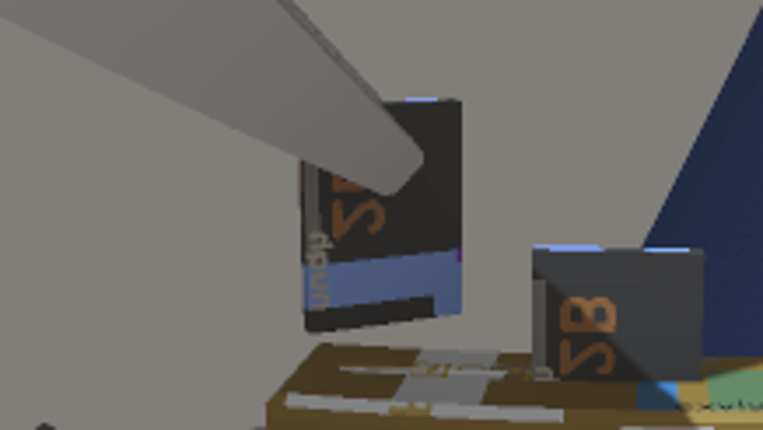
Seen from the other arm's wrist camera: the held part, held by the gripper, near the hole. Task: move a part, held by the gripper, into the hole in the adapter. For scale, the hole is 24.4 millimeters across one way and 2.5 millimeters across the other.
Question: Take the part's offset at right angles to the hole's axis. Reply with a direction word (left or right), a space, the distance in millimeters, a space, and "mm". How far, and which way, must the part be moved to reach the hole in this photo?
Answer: right 5 mm
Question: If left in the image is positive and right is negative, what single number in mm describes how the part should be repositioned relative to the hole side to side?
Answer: -5 mm
